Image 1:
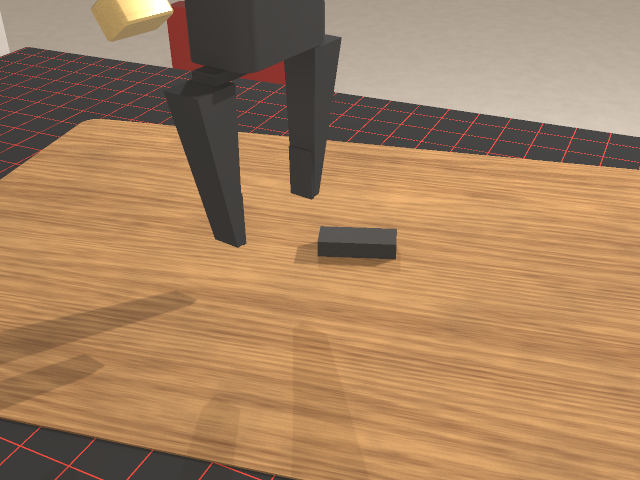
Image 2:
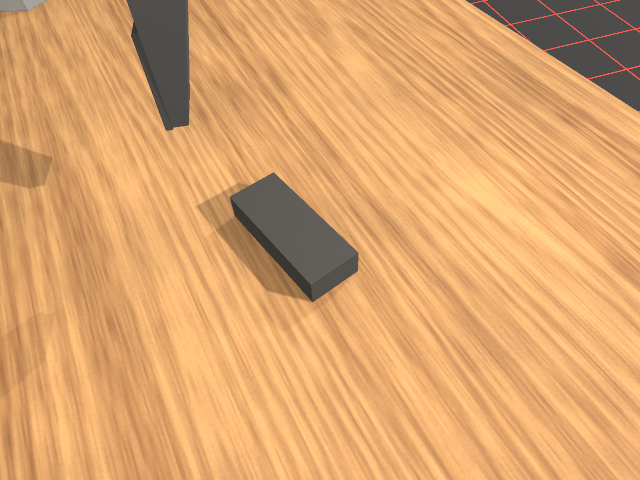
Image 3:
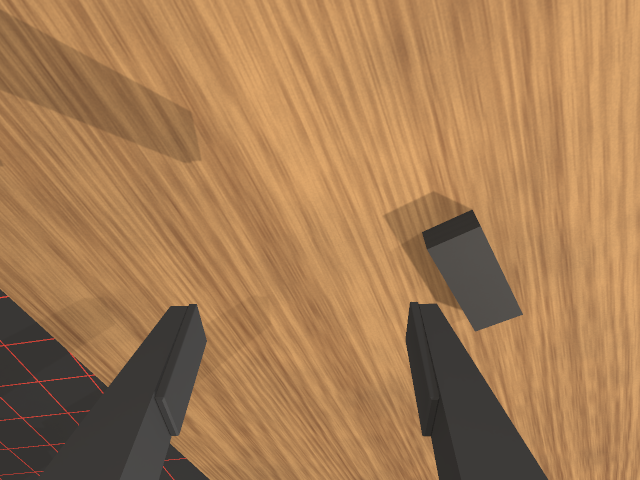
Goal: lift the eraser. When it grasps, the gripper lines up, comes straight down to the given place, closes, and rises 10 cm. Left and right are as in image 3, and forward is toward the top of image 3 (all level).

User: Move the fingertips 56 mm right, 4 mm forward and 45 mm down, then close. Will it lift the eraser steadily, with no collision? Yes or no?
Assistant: Yes

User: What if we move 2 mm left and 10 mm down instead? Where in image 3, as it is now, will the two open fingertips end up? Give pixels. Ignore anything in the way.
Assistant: (202, 299) and (395, 298)

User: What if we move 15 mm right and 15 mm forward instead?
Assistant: (247, 287) and (467, 285)

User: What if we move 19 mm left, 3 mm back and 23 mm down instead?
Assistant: (166, 279) and (343, 277)
